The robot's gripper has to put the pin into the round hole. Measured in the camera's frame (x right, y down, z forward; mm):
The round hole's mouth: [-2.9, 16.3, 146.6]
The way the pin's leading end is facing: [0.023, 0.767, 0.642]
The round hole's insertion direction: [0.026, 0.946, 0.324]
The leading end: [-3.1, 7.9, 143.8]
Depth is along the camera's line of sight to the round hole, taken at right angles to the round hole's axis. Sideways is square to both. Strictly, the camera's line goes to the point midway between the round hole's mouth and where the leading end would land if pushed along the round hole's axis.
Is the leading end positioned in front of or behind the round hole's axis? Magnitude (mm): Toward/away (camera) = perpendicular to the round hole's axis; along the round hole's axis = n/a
behind, 0.1 mm

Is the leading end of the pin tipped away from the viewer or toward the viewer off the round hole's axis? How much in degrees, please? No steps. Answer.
away, 21°

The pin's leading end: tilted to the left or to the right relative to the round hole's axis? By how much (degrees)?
right, 1°
